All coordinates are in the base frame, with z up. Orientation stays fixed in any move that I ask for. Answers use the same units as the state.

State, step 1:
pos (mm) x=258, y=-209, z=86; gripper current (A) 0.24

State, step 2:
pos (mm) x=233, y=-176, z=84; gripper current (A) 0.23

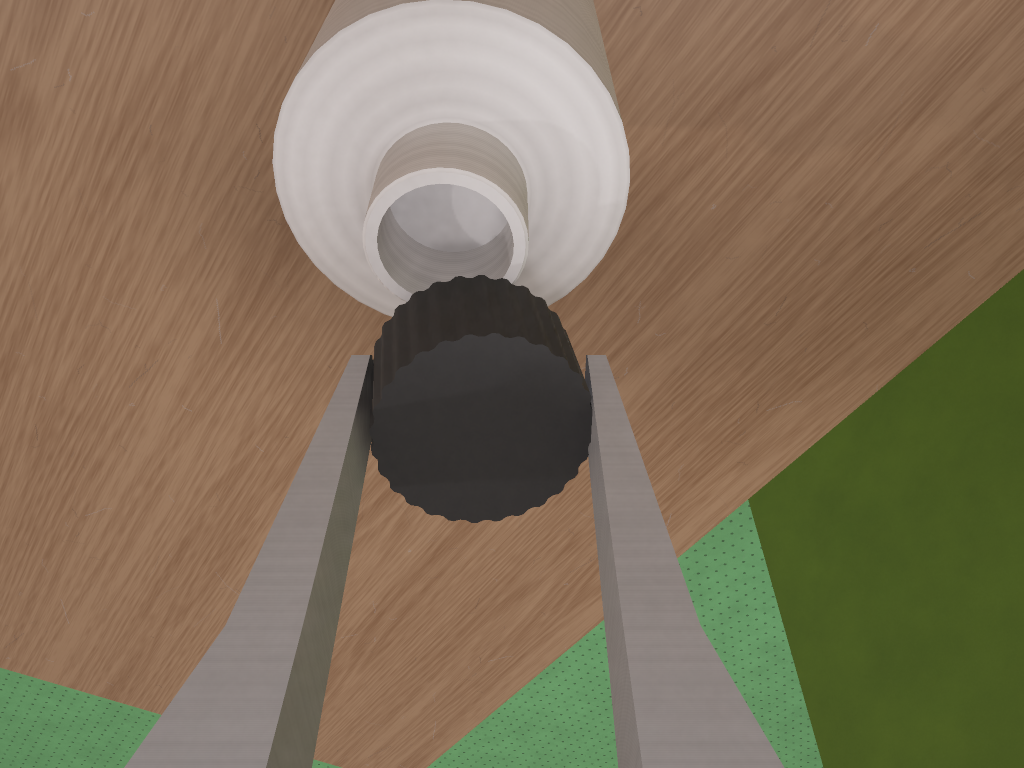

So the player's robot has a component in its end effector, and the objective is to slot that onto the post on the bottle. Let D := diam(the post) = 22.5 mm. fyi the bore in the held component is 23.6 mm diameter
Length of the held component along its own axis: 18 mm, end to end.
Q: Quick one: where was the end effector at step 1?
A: x=258, y=-209, z=86
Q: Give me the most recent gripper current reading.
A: 0.23 A
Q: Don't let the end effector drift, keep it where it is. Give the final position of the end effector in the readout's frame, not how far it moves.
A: x=233, y=-176, z=84
